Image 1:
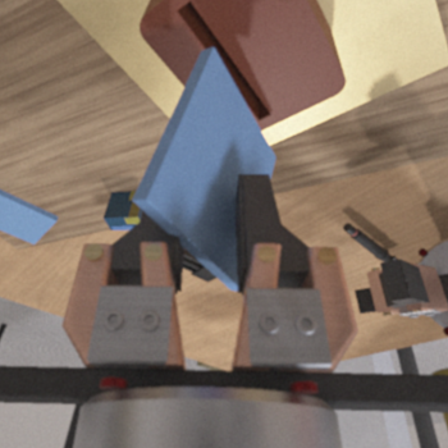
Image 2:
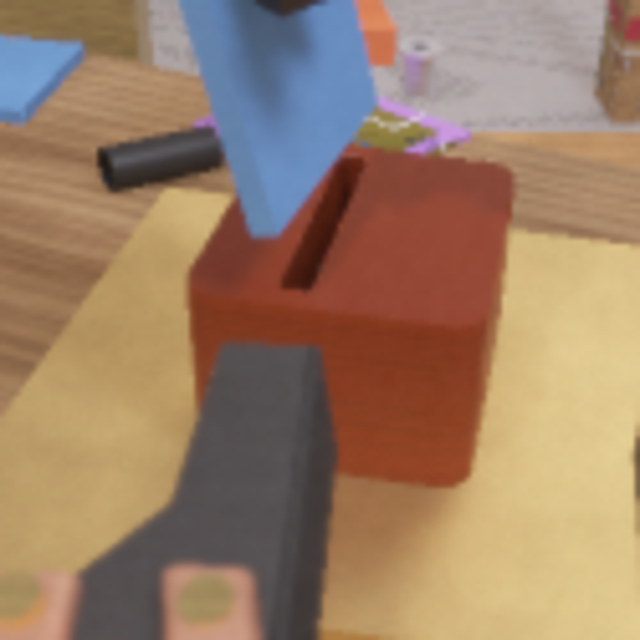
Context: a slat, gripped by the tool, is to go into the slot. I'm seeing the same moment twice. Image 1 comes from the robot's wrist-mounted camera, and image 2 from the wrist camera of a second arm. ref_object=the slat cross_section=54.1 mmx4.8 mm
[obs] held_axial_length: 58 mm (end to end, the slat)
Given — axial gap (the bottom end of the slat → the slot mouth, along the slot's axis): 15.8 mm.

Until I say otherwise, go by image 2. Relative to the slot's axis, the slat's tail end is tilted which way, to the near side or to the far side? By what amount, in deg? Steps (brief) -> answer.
If it were straight, the slat would be seen about 64° from end-on
It's seen about 68° from end-on
Its tail end leans 68 - 64 = 4° to the far side, so its leading end points to the near side
=> 4 degrees to the far side
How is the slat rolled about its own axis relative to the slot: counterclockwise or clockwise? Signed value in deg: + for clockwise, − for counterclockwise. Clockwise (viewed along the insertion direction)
+7
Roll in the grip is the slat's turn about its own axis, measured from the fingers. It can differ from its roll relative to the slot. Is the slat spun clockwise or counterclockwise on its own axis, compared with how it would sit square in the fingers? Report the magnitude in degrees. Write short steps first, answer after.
Across its leading end, its midline runs from (308, 165) to (333, 163)
Square in the fingers, that would run from (312, 162) to (329, 166)
So it's rolled about 30° counterclockwise
=> 30 degrees counterclockwise
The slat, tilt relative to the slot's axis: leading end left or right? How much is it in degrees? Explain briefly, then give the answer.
Leading end at (321, 164)
20 mm back along its center line: (292, 57)
If it were straight, that would be at (321, 57)
The difference has a component of 28.7 px left
At about 5.93 px/mm, that's 28.7 / 5.93 = 4.8 mm
Its tail end leans asin(4.8 / 20) = 14° that way, so its leading end points right
=> 14 degrees right
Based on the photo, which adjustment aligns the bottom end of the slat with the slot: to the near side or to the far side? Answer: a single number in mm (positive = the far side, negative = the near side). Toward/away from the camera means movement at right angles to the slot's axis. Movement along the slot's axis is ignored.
+9.6
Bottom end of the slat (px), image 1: (243, 110)
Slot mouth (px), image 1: (228, 68)
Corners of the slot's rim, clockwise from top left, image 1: (176, 11), (190, 1), (270, 114), (258, 120)
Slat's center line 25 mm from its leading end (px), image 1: (226, 162)
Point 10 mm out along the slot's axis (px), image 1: (227, 83)
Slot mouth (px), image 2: (327, 216)
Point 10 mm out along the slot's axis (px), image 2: (327, 169)
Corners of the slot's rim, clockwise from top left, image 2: (341, 154), (367, 158), (310, 290), (277, 286)
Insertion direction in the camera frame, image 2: [-0.08, 0.79, 0.60]
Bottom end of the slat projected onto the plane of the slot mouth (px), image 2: (321, 240)
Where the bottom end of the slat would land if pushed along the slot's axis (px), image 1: (244, 85)
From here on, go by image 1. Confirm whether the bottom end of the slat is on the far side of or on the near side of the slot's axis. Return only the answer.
Far side
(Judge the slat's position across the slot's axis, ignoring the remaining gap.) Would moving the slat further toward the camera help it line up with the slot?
Yes
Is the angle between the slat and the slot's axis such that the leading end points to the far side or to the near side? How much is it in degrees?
8 degrees to the near side
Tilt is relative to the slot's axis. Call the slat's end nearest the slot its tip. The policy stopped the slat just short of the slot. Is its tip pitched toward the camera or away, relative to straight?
Its tip is pitched toward the camera.
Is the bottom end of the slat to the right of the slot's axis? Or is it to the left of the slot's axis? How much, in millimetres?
6.3 mm right
